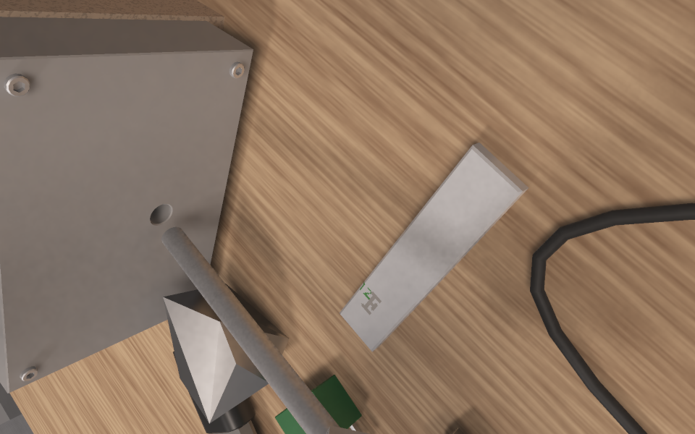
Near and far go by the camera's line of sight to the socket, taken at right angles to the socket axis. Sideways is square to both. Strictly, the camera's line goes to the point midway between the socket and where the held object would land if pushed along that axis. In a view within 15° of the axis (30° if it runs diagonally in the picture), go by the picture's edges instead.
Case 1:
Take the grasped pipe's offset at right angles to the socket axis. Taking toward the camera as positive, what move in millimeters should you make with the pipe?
3 mm
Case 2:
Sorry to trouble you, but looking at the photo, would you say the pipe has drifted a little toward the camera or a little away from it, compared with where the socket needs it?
away
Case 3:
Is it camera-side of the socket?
No.
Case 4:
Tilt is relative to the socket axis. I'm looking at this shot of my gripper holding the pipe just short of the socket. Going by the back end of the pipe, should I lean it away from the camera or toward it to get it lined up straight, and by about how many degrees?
Away from the camera, 4°
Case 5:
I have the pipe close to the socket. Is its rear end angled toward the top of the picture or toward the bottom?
Bottom
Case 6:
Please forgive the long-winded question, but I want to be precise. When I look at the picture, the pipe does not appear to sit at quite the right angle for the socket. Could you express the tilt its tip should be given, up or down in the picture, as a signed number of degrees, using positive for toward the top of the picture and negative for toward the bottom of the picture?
-7°
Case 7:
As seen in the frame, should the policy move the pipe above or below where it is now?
Above
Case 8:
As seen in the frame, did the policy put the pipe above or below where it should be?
Below
